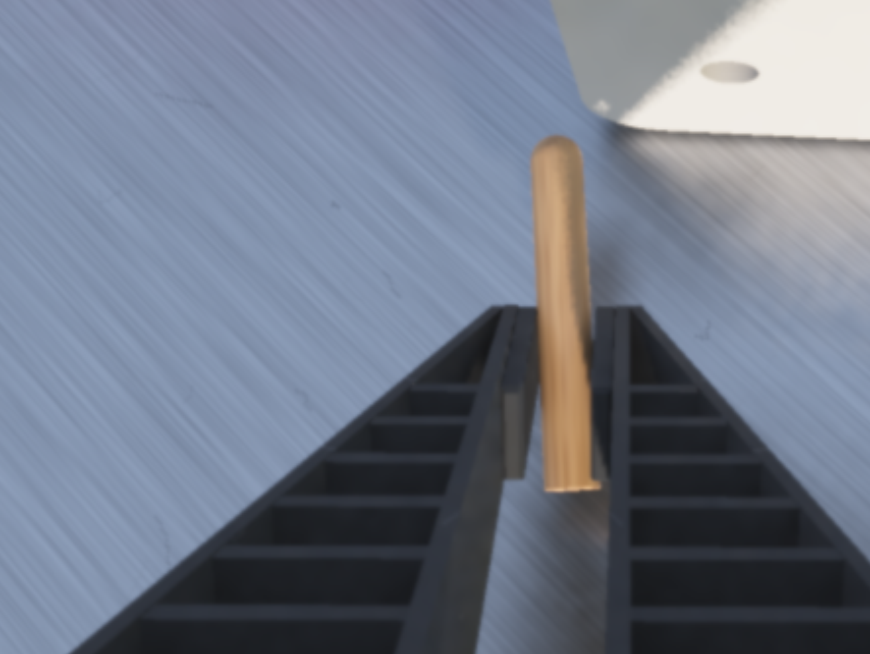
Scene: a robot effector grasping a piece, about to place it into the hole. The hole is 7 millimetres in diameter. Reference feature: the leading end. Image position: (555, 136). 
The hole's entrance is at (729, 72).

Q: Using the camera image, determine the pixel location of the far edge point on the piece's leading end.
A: (555, 139)
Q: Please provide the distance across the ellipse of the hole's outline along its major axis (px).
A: 60
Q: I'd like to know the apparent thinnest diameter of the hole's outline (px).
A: 23
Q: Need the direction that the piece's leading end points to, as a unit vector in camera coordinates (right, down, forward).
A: [-0.06, -0.96, 0.28]
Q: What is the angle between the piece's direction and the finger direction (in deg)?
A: 59
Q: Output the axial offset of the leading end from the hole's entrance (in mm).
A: 8.7
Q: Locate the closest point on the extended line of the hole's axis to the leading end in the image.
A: (725, 143)
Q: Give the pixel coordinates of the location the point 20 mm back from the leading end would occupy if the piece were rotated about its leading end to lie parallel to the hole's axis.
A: (538, 304)
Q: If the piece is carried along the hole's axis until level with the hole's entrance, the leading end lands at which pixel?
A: (562, 67)
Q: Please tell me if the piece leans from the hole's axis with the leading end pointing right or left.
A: left
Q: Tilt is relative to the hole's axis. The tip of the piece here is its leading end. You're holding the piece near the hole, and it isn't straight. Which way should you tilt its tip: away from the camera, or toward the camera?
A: away
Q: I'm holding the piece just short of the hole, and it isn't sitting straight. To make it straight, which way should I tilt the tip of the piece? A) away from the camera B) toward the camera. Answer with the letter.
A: A
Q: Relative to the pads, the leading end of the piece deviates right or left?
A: left
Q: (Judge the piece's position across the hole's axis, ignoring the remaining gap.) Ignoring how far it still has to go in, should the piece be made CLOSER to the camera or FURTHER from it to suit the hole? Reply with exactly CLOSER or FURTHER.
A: CLOSER
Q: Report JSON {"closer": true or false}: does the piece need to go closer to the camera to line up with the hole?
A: {"closer": true}
